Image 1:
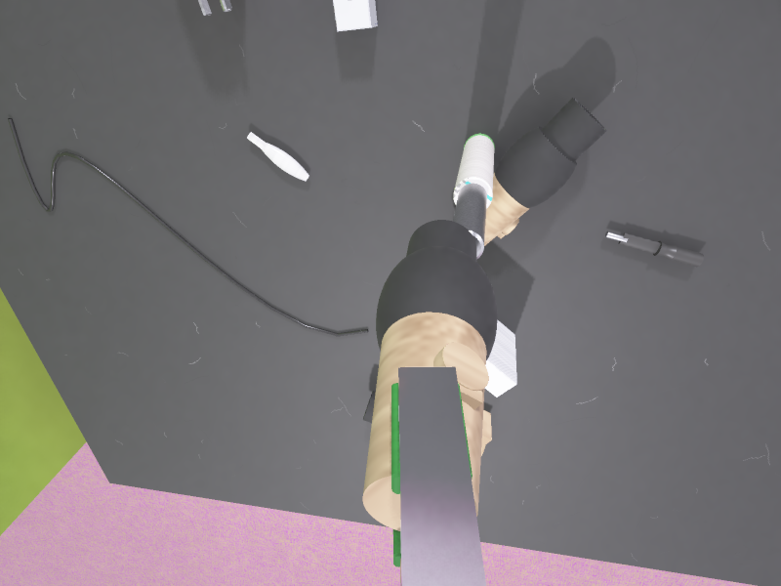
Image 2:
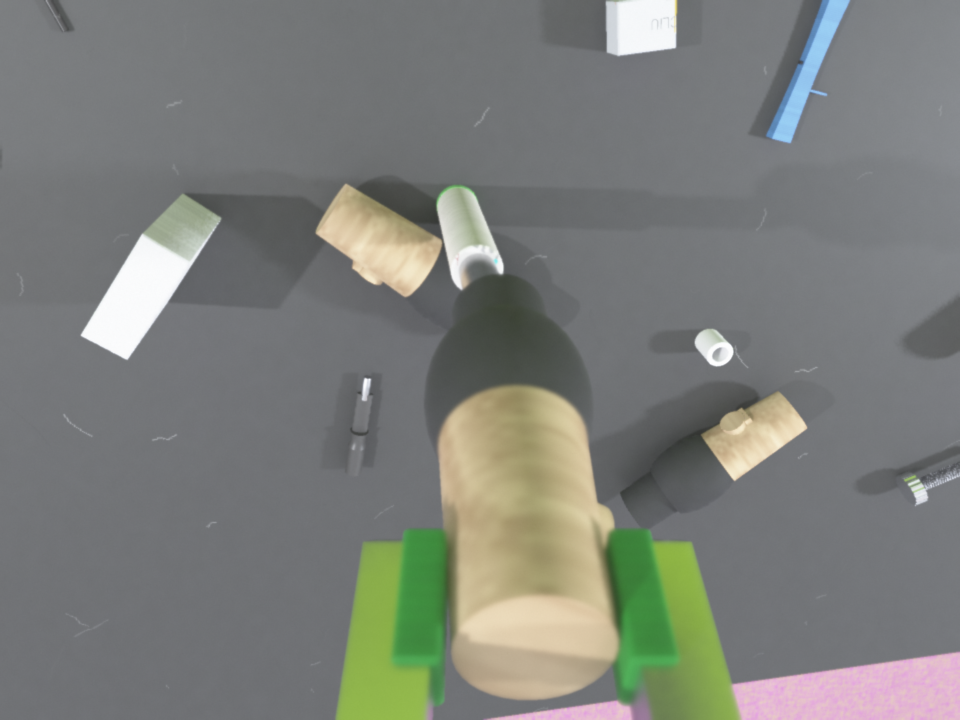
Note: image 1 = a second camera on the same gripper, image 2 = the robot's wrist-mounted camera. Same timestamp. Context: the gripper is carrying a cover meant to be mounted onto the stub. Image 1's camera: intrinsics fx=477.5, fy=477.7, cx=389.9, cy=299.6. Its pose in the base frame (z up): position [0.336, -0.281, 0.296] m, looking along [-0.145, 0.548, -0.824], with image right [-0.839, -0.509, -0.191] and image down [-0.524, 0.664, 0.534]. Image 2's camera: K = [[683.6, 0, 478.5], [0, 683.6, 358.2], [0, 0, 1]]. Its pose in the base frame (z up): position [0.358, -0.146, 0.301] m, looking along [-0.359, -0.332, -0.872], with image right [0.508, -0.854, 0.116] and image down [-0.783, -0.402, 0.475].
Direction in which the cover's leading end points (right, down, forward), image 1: [0.13, -0.61, 0.78]
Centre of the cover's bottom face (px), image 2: (498, 316)
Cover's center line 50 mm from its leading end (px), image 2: (511, 432)
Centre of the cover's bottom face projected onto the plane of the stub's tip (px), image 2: (497, 312)
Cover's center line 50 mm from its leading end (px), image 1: (434, 341)
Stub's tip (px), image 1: (465, 247)
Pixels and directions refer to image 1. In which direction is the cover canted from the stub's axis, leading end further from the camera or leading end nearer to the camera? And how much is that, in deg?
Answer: Nearer, 5 degrees
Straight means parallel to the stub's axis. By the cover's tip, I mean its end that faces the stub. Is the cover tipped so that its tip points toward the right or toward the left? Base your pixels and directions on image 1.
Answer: Its tip points toward the left.
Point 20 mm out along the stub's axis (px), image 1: (461, 274)
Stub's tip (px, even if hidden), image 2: (499, 340)
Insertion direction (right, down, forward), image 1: [0.19, -0.53, 0.82]
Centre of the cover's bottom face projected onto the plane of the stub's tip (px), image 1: (442, 247)
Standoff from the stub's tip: 2.1 mm
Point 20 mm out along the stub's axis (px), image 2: (510, 376)
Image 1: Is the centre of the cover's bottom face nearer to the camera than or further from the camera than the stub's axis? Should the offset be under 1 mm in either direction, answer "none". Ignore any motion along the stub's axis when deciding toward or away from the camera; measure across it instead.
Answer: Further
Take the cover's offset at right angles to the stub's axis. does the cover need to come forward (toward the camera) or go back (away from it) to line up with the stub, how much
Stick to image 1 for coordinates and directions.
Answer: forward, 1.3 mm
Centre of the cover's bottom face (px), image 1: (442, 249)
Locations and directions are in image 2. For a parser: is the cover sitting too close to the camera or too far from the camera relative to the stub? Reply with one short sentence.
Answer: It is too close to the camera.
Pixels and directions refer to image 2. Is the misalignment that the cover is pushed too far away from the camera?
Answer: No
